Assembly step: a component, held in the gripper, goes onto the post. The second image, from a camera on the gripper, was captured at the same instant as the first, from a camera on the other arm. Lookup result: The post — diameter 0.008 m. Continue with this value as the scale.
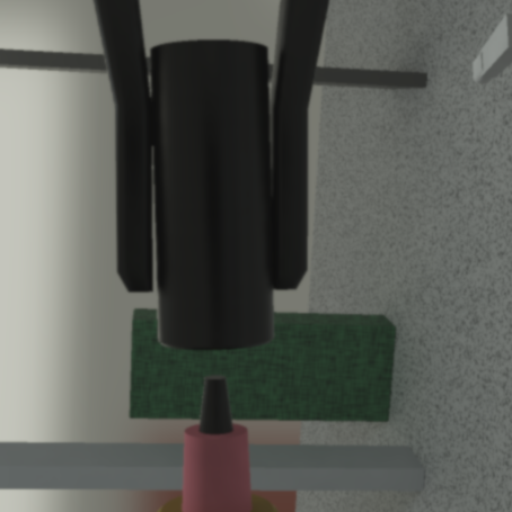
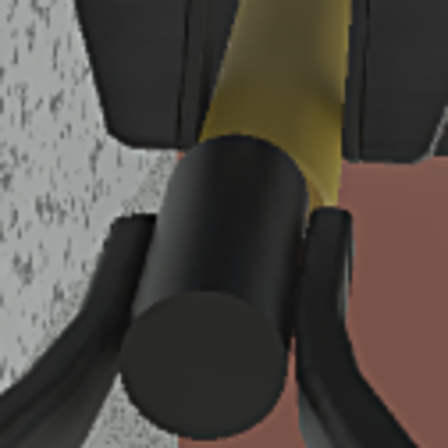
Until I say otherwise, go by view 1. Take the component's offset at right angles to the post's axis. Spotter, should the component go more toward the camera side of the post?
No
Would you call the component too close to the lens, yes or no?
Yes
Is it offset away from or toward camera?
Toward
